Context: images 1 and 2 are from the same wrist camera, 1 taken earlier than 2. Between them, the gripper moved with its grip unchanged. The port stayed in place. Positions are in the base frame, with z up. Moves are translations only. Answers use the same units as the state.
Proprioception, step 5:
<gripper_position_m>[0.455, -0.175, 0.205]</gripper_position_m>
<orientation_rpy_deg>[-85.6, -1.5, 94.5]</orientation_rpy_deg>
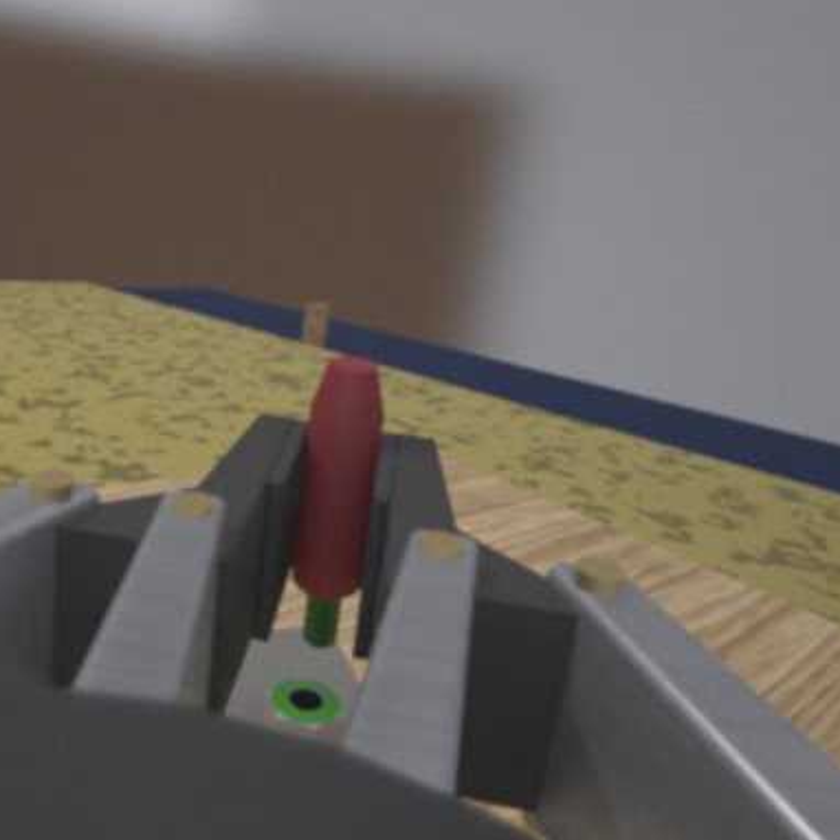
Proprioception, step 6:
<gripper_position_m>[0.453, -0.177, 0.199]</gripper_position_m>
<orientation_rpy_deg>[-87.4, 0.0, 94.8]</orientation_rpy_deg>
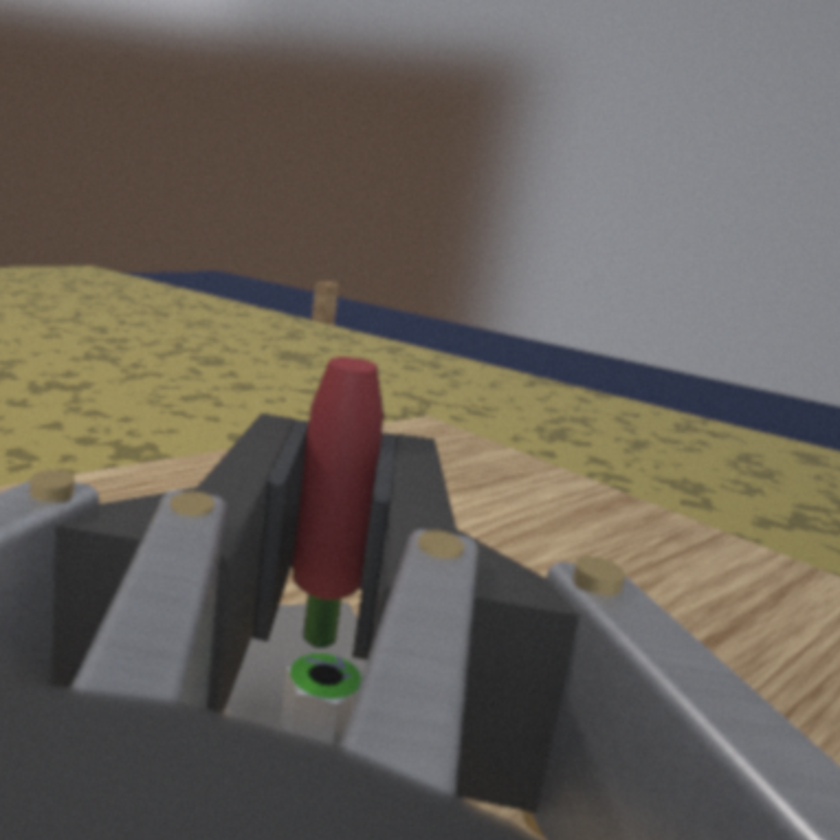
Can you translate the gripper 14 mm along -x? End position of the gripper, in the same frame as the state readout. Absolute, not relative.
[0.439, -0.177, 0.199]

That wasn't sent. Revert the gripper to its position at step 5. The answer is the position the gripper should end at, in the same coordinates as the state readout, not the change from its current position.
[0.455, -0.175, 0.205]

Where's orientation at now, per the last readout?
[-87.4, 0.0, 94.8]

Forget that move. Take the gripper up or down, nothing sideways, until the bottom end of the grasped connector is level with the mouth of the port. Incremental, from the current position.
[0.000, 0.000, -0.005]
